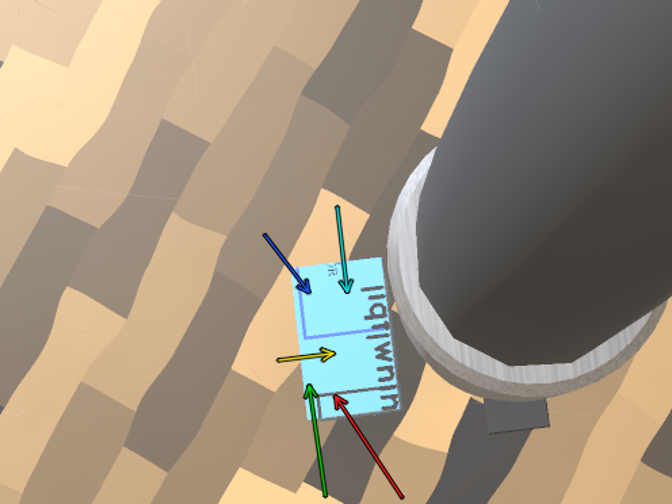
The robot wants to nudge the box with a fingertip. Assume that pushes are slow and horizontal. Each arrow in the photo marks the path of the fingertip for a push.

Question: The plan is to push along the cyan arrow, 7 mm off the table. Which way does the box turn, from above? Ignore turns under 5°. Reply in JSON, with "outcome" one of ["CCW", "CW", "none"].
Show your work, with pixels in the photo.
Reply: The push goes from (337, 207) to (347, 291).
In the photo, it goes mostly down.
The center of mass is at (350, 344). Projected to the push's height, it's at (354, 348).
The push's line passes through the center of mass.
Pushing down, through the center of mass, slides it with almost no turn.
Answer: {"outcome": "none"}
